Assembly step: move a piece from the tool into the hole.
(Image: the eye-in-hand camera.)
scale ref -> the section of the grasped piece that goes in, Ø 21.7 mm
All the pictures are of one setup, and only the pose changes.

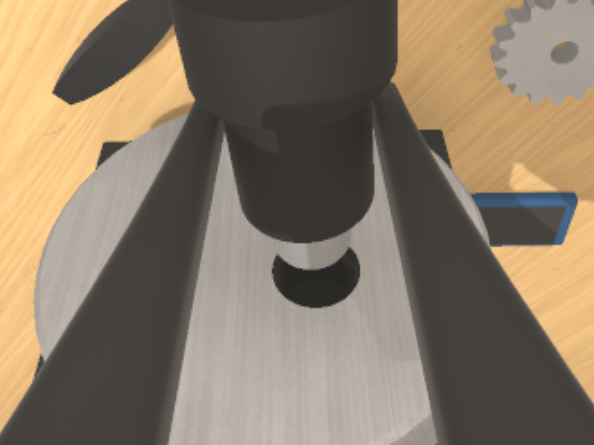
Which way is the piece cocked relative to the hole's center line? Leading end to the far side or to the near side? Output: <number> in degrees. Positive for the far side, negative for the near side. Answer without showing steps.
0
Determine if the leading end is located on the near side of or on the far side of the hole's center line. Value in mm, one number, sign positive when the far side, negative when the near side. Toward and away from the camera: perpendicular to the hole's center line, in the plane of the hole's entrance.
5
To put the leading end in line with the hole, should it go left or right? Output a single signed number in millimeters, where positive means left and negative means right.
-1
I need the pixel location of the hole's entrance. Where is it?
[316, 269]
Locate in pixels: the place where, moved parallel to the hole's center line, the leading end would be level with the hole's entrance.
[313, 254]
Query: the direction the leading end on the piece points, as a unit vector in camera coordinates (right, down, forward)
[0.08, 0.79, 0.61]
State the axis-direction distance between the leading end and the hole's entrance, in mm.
7

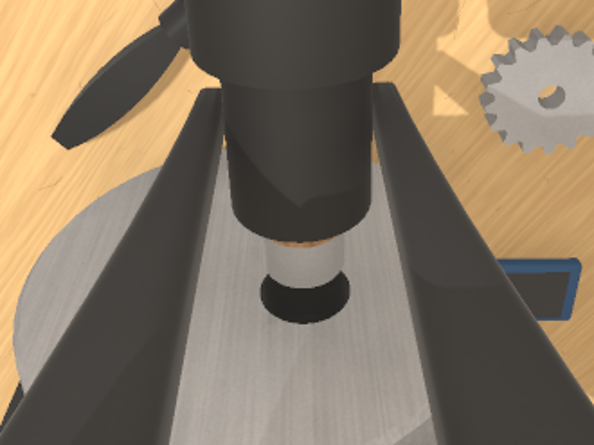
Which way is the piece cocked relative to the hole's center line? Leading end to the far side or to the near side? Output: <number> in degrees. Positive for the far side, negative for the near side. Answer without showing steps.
0
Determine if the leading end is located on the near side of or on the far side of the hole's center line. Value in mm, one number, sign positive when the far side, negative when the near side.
0
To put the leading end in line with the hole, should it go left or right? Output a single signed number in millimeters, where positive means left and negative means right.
0
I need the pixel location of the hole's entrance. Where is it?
[305, 289]
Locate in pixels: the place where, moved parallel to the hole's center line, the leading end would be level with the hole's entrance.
[305, 289]
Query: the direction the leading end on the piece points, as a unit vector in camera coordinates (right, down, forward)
[0.03, 0.90, 0.43]
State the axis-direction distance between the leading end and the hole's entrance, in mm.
10

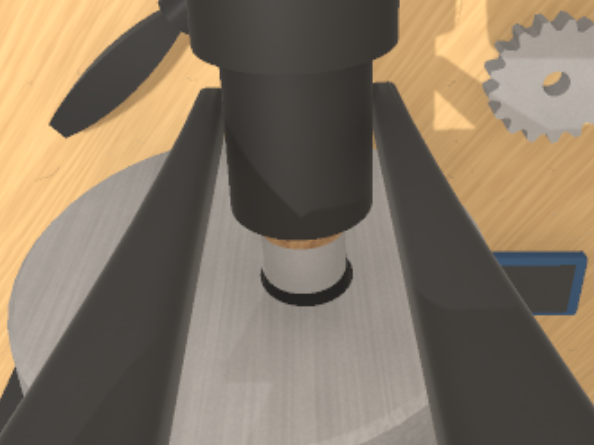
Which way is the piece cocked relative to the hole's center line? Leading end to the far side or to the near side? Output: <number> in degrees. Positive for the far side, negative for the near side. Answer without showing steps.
-4
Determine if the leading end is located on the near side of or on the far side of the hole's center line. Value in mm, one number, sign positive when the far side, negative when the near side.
-2
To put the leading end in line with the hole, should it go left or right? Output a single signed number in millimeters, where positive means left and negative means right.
0
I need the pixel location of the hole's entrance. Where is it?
[306, 272]
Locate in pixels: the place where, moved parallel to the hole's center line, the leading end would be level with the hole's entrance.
[305, 279]
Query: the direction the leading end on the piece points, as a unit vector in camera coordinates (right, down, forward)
[0.03, 0.94, 0.35]
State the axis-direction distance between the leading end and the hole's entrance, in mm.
4

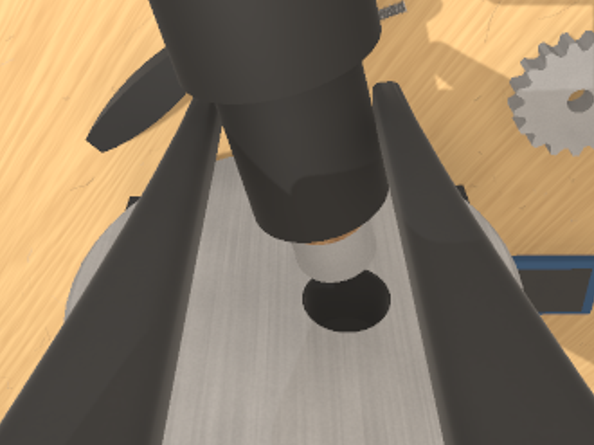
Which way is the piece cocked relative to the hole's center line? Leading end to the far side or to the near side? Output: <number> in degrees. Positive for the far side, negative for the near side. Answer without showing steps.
1
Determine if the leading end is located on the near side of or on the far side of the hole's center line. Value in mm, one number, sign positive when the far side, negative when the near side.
0
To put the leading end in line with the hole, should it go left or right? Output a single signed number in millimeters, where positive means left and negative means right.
-2
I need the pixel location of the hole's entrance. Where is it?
[346, 297]
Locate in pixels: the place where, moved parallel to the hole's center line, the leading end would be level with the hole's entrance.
[337, 297]
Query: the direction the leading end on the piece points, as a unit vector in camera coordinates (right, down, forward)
[0.23, 0.86, 0.46]
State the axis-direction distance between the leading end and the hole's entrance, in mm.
16

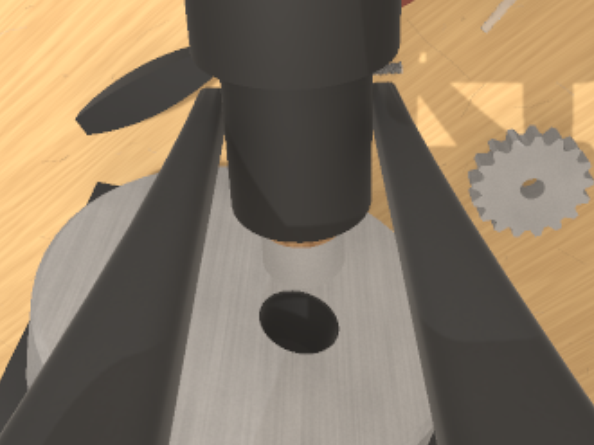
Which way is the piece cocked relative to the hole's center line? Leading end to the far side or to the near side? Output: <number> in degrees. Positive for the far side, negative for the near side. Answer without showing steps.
3
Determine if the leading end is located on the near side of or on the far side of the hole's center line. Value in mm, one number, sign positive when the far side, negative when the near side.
-12
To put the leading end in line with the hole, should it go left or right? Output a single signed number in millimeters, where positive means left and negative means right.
-3
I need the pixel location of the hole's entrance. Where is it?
[299, 320]
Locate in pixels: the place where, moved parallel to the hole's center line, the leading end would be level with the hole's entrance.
[279, 347]
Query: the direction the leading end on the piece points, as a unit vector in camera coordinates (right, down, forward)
[0.03, 0.90, 0.43]
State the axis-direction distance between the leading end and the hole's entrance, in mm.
32
